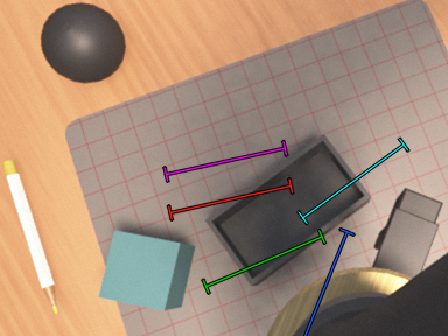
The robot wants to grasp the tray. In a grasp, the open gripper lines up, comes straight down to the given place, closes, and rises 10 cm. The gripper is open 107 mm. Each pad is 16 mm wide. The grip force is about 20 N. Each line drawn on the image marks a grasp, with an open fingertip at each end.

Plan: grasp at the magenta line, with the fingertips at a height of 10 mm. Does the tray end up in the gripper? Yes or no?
No
